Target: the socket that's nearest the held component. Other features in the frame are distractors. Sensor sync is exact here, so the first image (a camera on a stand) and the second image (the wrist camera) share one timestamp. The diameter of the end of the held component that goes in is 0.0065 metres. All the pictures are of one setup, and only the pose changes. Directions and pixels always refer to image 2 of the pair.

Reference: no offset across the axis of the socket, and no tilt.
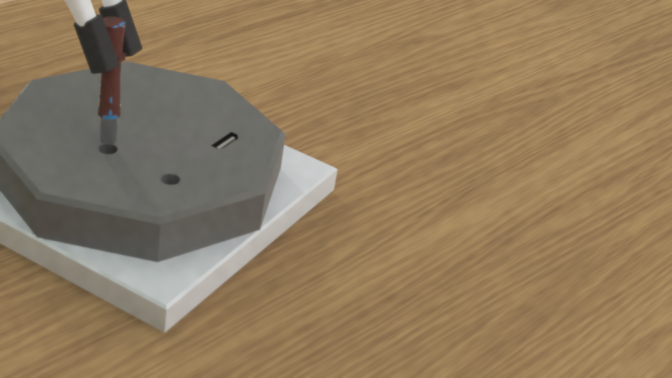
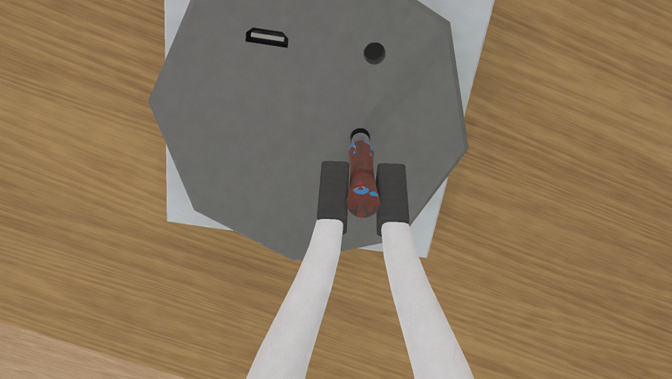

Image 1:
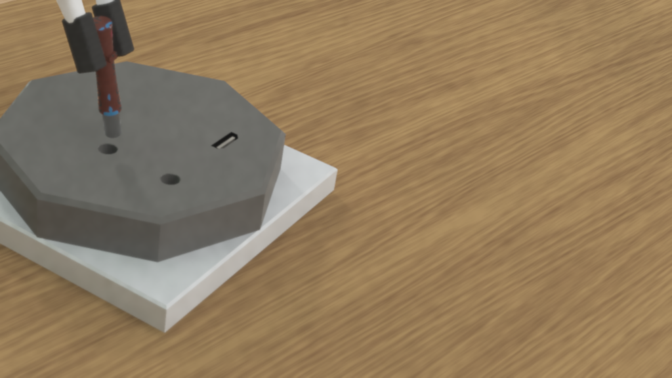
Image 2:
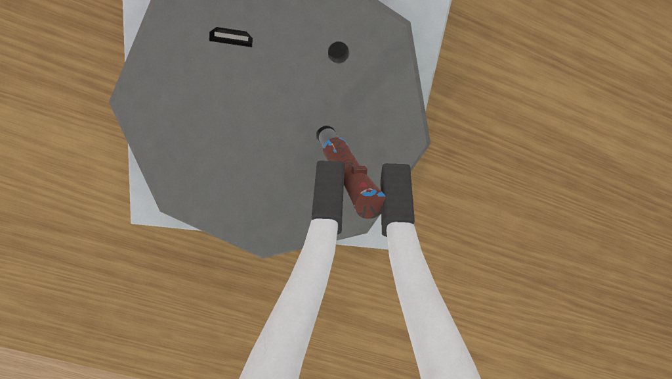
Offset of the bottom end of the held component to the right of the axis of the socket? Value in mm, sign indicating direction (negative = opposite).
0
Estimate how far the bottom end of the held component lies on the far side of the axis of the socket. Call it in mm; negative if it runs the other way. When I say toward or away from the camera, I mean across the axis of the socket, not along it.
-2
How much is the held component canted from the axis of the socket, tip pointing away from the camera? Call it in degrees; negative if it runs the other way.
-4
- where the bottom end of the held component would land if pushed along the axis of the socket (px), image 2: x=326, y=129
